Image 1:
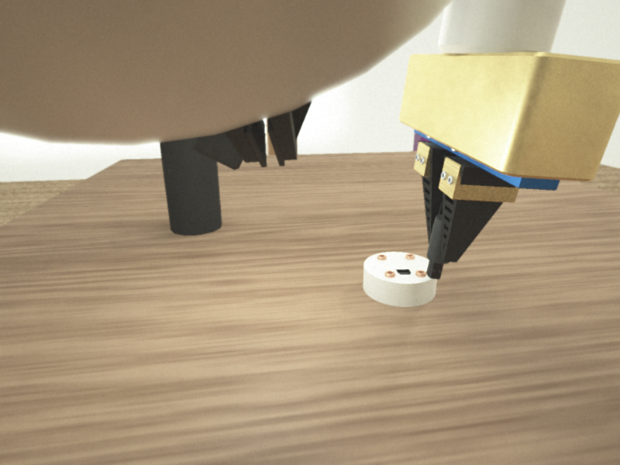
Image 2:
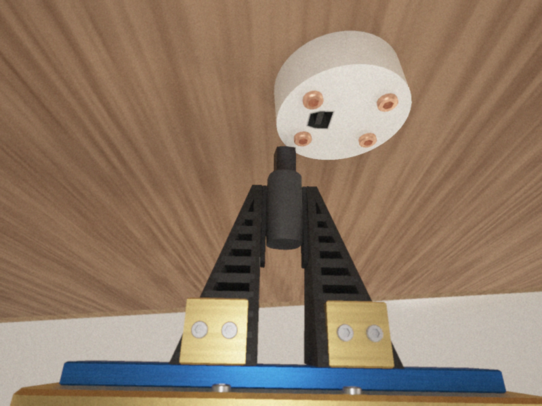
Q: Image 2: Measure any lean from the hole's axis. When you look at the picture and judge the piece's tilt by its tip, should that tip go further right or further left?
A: The tip should go further left.
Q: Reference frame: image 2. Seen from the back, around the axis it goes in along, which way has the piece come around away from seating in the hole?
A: Clockwise
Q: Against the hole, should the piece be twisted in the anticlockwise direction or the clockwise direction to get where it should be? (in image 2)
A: anticlockwise
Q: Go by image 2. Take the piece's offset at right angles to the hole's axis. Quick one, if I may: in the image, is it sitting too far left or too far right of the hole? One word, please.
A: left
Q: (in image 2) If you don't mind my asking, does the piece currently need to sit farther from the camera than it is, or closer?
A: closer
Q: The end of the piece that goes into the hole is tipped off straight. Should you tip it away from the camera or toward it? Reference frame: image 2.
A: away
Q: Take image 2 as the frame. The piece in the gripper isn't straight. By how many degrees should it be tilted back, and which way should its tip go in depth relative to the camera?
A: 4°, tip away from the camera
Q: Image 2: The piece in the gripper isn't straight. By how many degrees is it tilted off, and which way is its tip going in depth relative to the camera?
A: 4°, tip toward the camera
